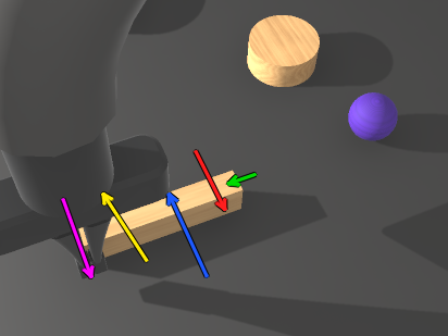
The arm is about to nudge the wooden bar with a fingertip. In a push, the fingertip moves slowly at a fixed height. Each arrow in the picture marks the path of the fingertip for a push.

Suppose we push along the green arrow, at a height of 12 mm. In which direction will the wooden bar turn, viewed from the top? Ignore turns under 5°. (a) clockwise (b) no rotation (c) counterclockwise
b
